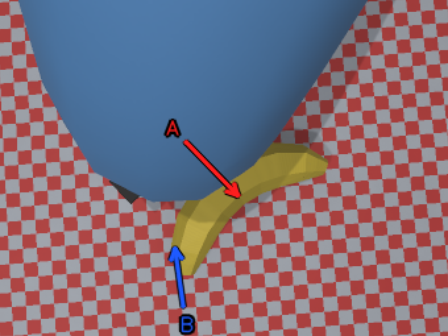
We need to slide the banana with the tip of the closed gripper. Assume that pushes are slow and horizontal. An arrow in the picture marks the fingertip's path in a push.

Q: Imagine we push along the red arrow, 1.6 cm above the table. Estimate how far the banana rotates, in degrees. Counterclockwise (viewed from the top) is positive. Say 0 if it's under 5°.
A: 0
